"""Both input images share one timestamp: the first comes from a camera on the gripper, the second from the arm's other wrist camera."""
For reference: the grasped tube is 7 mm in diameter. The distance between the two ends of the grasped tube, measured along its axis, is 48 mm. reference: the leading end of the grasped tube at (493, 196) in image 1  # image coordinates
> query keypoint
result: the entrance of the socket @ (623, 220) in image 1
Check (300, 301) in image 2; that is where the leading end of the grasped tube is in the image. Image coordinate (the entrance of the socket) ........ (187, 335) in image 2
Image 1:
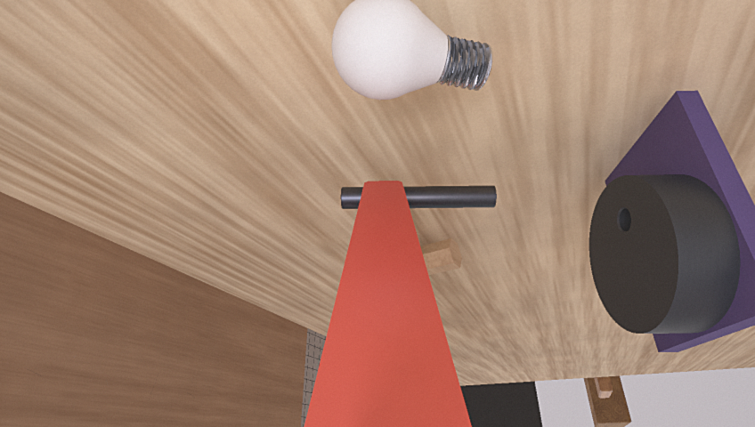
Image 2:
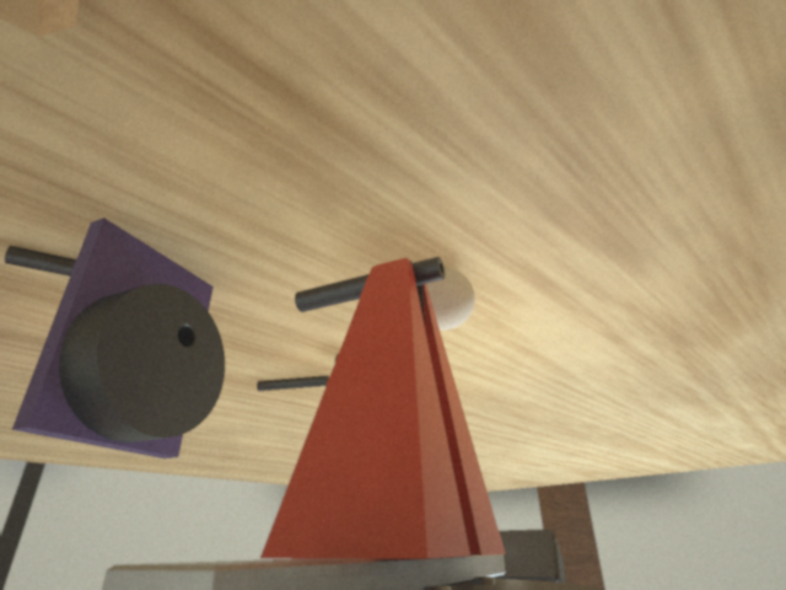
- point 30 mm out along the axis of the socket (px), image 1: (529, 221)
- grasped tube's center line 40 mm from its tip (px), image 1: (367, 197)
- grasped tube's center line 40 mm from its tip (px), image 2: (415, 274)
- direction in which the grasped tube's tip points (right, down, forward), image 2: [-0.91, 0.21, 0.35]
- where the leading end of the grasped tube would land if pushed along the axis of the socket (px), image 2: (202, 324)
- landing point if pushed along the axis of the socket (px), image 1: (626, 194)
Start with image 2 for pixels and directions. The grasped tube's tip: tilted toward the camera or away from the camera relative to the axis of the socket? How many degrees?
0°
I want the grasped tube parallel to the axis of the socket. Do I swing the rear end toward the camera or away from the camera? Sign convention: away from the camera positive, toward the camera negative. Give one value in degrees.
0
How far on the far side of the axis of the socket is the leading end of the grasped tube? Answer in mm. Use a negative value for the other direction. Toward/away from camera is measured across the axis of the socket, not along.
7.9
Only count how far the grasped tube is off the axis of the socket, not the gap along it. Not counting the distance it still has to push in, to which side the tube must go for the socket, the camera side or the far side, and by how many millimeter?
To the camera side, 7.9 mm.
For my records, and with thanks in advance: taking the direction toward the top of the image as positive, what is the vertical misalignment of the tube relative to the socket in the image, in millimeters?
+2.6 mm
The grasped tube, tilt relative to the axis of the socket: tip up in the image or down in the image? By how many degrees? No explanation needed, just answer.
0°
